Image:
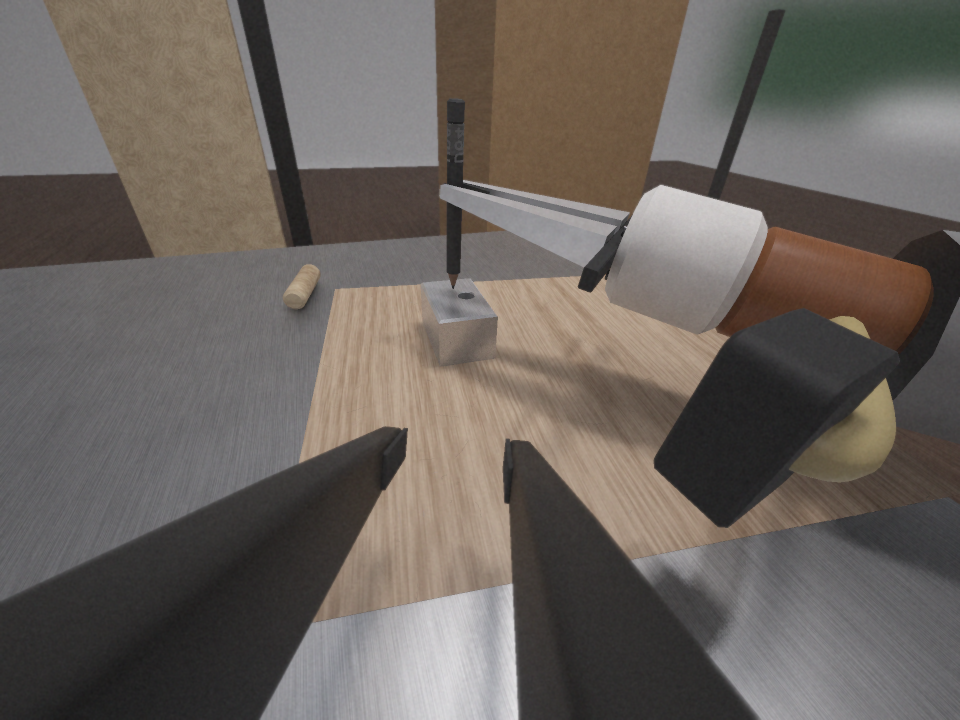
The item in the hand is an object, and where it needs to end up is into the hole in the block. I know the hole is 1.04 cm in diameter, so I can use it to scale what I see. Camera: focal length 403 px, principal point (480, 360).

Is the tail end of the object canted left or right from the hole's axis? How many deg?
Right, 1°
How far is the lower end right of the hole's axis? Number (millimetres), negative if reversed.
-8
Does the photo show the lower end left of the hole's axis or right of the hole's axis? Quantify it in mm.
Left, 8 mm
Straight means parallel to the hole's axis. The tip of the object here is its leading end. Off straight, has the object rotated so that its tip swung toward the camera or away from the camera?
Away from the camera
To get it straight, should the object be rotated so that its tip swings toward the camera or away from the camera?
Toward the camera
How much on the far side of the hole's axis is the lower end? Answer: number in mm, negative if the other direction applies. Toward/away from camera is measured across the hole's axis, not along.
7
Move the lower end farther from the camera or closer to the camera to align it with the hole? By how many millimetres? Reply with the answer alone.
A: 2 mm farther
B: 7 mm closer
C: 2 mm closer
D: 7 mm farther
B
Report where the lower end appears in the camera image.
(453, 288)
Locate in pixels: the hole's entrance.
(466, 295)
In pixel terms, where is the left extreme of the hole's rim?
(457, 295)
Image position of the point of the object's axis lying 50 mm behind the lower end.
(454, 209)
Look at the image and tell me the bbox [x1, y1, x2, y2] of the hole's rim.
[458, 291, 474, 298]
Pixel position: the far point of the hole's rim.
(466, 291)
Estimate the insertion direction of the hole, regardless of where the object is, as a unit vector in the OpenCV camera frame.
[-0.03, 0.83, 0.56]
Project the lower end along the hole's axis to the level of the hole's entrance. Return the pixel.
(453, 290)
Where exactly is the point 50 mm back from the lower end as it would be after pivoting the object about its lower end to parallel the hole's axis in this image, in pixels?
(452, 208)
